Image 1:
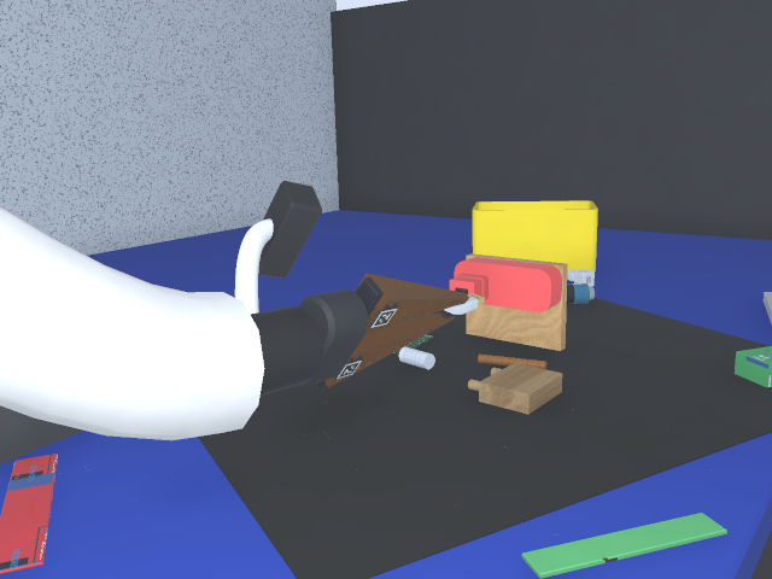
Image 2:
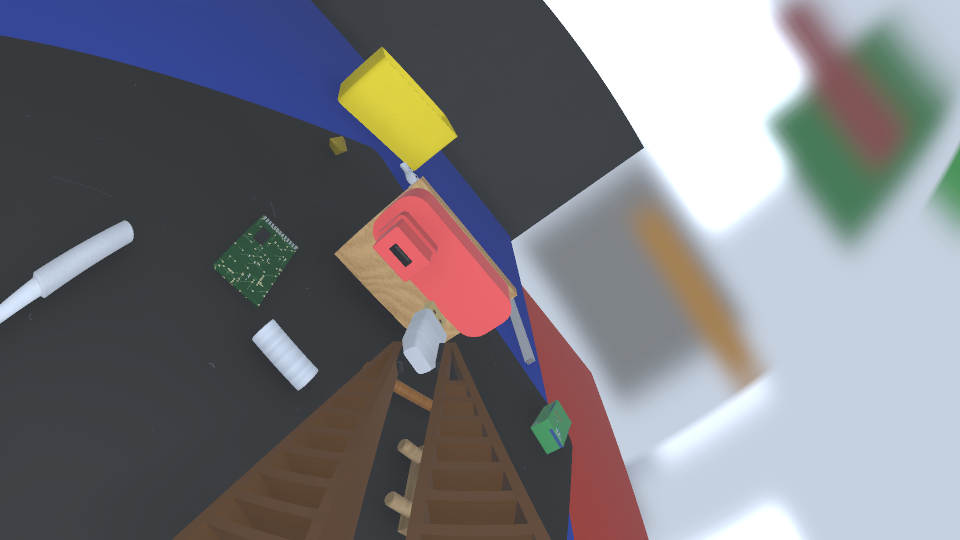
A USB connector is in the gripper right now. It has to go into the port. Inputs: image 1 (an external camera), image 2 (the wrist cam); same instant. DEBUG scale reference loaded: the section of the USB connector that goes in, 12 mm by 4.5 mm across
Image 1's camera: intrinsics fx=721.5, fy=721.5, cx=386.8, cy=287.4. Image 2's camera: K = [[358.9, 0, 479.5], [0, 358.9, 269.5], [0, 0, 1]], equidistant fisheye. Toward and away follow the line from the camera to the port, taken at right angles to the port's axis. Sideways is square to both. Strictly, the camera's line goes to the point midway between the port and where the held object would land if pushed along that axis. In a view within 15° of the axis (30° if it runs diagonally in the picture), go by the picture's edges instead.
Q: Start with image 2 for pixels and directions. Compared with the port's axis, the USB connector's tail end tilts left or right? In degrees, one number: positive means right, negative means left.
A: -5
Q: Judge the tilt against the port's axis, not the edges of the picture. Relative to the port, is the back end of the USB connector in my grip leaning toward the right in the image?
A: No
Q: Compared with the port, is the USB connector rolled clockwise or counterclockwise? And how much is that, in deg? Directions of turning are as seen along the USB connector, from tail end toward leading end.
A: Clockwise, 10°
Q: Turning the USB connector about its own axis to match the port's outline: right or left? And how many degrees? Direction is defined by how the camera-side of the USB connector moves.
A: Left, 10°
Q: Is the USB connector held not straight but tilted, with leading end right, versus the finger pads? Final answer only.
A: Yes
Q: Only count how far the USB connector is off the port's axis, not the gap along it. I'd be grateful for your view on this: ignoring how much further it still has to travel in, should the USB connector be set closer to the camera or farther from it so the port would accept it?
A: closer
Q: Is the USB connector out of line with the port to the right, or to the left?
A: right
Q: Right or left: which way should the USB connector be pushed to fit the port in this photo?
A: It should be pushed to the left.
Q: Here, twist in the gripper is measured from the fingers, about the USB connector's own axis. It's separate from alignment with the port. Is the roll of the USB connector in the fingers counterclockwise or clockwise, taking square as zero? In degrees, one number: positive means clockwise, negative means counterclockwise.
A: -27
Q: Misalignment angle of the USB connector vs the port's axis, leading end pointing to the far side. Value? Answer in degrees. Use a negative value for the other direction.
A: 1
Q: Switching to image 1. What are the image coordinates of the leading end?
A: (478, 297)
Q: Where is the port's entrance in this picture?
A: (461, 291)
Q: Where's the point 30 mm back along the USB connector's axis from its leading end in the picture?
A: (456, 306)
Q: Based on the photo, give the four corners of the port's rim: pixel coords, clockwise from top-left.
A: (455, 287), (467, 289), (467, 294), (455, 292)
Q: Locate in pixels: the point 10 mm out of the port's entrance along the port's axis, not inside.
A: (455, 293)
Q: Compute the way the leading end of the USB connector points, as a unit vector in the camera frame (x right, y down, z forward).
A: [0.67, -0.21, 0.71]
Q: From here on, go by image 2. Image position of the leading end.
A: (435, 312)
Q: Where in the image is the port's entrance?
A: (400, 255)
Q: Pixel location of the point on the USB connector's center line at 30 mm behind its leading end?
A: (421, 348)
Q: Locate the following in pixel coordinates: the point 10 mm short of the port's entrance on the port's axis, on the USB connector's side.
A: (396, 263)
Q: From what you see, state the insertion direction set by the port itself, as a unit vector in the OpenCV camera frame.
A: [0.00, -0.41, 0.91]
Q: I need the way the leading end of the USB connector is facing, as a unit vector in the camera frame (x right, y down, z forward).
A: [0.07, -0.37, 0.93]
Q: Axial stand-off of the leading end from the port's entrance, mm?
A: 18 mm
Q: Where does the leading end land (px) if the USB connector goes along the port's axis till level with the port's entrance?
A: (439, 293)
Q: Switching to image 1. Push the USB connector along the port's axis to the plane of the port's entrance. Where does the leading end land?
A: (489, 293)
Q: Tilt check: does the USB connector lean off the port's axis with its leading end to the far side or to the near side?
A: Near side
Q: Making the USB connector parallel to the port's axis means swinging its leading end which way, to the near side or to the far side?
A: Far side
